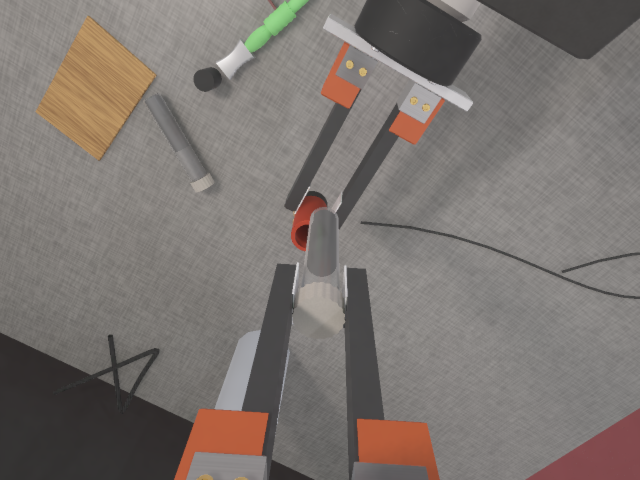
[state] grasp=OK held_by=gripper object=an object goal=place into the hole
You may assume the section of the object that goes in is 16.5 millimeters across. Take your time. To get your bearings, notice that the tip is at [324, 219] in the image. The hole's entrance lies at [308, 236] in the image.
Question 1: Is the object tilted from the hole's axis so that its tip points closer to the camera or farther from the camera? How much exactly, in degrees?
0°
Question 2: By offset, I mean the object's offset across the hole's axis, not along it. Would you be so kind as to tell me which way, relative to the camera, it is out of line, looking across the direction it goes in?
Toward the camera
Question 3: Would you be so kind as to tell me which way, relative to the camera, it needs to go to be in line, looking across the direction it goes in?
Away from the camera
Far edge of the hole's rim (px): [307, 248]
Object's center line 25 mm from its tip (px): [323, 239]
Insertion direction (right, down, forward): [0.04, -0.48, 0.88]
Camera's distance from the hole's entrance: 25.6 cm
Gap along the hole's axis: 13 mm
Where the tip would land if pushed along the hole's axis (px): [324, 210]
